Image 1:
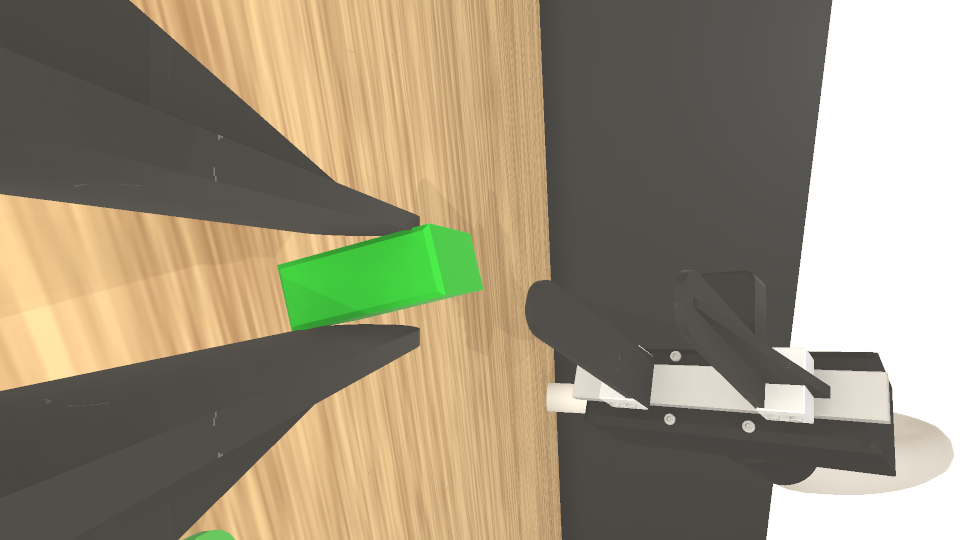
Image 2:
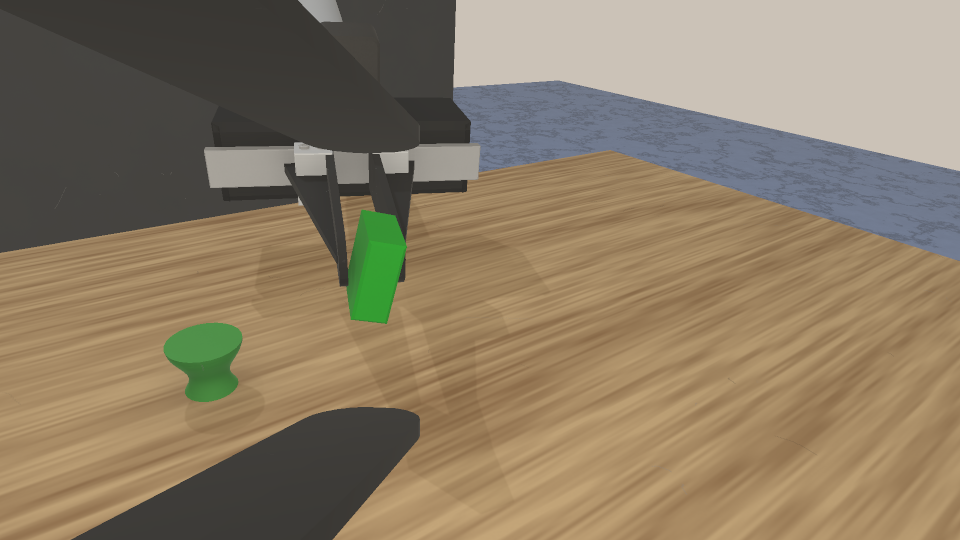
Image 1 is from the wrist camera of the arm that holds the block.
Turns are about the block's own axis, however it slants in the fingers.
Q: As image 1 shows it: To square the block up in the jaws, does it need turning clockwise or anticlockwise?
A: clockwise

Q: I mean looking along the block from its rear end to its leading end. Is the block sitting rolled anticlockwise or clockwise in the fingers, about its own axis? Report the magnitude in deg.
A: anticlockwise, 13.8 degrees

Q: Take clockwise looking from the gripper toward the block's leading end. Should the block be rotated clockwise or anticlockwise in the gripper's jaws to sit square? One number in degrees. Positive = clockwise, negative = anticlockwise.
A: +13.8
